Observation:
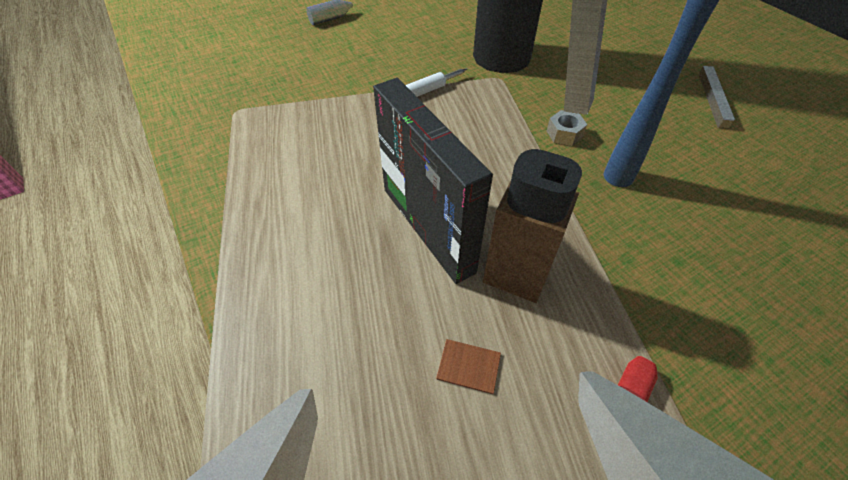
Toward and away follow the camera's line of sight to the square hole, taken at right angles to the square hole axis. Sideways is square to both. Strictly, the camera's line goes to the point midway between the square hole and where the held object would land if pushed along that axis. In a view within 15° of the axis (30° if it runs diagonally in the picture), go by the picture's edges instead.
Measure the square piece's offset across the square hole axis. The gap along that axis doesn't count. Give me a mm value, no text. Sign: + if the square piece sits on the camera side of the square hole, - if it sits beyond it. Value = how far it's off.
6.4
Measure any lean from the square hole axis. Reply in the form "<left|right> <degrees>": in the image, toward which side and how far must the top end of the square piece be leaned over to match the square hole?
right 9.5
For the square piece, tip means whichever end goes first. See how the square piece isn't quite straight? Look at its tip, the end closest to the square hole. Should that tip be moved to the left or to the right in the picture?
Left
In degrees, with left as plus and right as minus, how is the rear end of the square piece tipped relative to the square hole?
+9.5°
